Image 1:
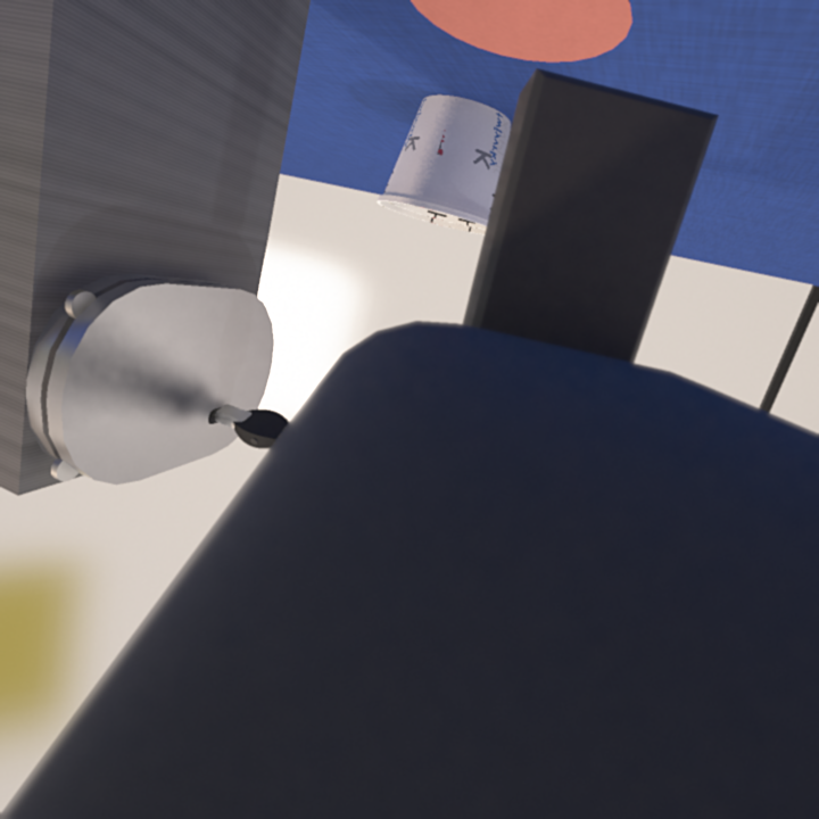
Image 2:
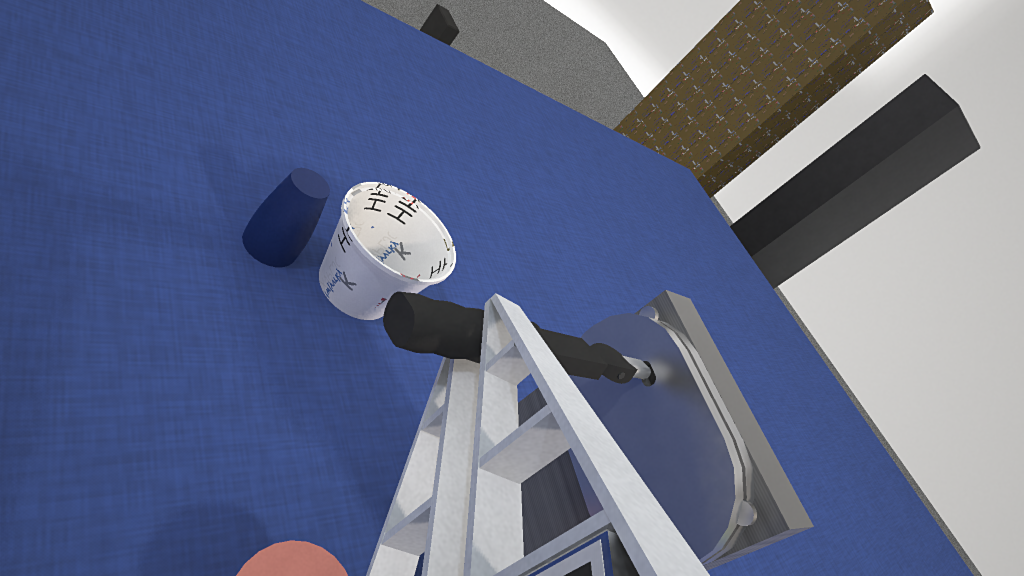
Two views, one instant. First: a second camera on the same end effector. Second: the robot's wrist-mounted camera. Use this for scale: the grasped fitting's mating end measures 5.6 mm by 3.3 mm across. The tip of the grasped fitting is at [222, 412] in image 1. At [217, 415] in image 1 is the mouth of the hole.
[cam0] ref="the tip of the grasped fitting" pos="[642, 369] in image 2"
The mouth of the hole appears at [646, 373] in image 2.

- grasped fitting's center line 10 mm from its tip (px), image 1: [256, 425]
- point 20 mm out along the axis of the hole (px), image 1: [287, 442]
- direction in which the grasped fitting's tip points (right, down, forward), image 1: [-0.91, -0.31, 0.26]
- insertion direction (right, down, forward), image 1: [-0.91, -0.31, 0.27]
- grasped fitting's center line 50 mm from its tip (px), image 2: [483, 336]
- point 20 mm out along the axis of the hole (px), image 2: [592, 363]
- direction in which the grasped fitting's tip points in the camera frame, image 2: [0.74, 0.21, 0.63]
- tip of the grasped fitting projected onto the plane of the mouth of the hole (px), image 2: [642, 369]
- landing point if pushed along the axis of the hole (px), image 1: [221, 412]
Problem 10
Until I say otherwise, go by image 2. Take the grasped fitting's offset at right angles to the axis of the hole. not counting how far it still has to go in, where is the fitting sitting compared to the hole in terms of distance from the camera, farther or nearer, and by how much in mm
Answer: farther, 1 mm
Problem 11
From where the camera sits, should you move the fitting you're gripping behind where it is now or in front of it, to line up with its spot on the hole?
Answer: In front
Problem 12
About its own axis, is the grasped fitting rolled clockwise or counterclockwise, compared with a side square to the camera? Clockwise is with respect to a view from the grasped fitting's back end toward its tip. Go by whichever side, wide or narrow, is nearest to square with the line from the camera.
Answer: clockwise
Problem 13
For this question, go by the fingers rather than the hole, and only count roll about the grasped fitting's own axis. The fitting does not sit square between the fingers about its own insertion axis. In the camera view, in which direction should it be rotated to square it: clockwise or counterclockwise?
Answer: Clockwise
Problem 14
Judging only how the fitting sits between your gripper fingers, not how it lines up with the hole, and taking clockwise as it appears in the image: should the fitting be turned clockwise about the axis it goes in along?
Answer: Yes
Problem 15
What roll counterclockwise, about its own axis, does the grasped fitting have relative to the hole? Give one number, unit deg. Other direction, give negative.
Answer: 22.1
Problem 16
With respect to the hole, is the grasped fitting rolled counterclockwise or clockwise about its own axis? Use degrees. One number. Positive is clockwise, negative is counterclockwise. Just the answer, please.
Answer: -22.1
